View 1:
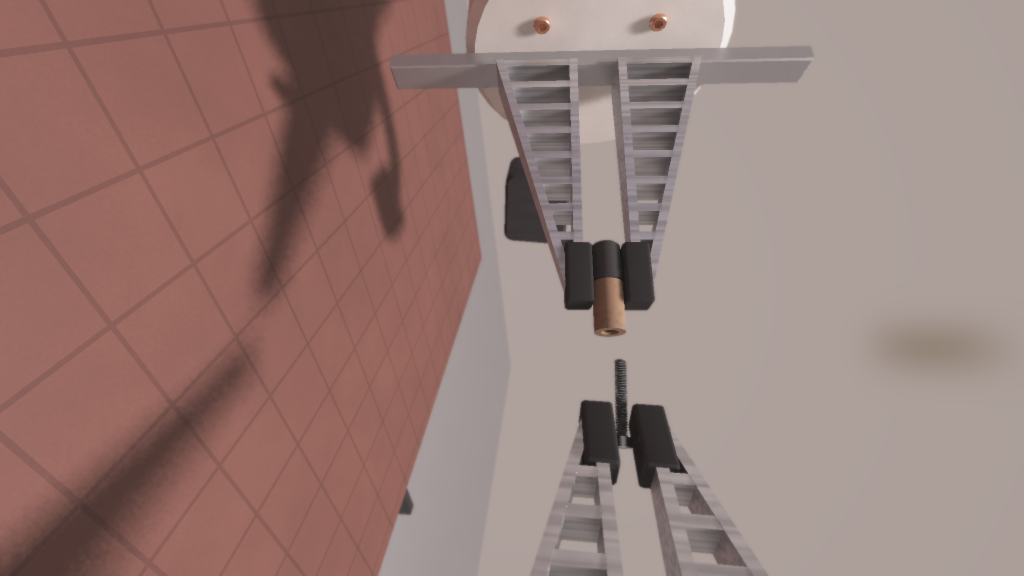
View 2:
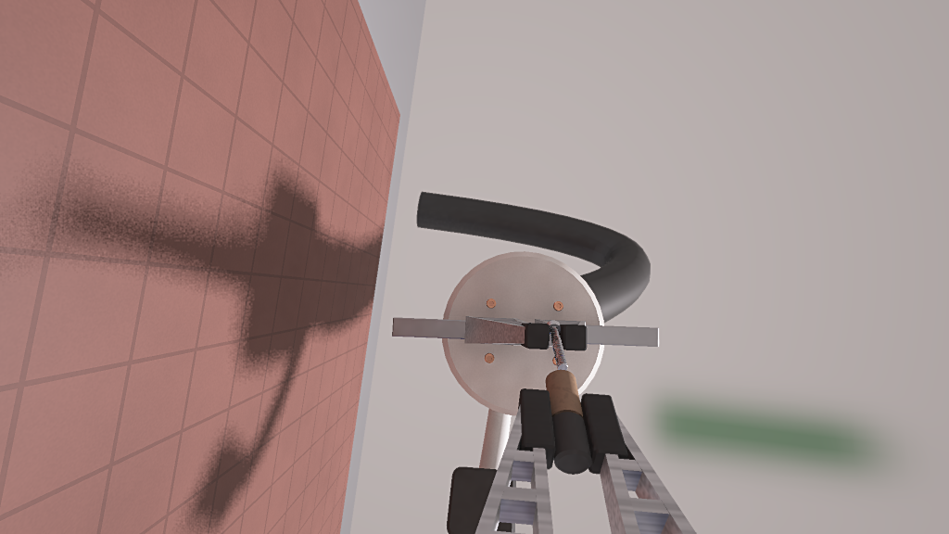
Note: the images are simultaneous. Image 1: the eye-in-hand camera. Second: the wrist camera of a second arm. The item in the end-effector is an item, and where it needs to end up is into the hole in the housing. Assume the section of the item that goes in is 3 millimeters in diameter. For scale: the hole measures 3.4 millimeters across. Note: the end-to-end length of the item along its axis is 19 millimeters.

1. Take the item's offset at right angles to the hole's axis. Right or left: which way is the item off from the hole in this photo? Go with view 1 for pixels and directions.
It's off to the right.
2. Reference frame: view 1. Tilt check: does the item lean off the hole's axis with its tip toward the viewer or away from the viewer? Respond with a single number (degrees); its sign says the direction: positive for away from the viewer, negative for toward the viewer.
+1
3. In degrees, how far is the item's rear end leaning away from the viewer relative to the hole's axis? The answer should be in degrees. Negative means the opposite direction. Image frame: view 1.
-1
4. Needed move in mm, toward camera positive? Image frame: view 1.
-1.9 mm
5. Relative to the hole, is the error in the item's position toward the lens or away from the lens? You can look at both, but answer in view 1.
Toward the lens
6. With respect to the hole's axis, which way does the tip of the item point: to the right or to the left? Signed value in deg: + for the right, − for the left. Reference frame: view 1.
+3
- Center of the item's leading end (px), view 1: (620, 360)
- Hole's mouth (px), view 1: (610, 332)
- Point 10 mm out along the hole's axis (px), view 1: (612, 373)
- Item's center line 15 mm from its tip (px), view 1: (621, 426)
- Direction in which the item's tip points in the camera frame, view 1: [0.08, -0.92, 0.38]
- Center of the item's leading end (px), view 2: (562, 368)
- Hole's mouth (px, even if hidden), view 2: (560, 381)
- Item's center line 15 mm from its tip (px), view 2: (554, 334)
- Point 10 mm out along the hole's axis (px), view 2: (556, 355)
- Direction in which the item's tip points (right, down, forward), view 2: [-0.03, 0.48, -0.88]
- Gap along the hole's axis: 7.5 mm
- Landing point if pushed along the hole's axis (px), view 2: (565, 387)
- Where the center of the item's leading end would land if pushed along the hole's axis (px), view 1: (618, 329)
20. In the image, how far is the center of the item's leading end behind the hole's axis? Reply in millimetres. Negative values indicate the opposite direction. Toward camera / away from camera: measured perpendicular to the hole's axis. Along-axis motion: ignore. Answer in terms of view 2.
+2.6
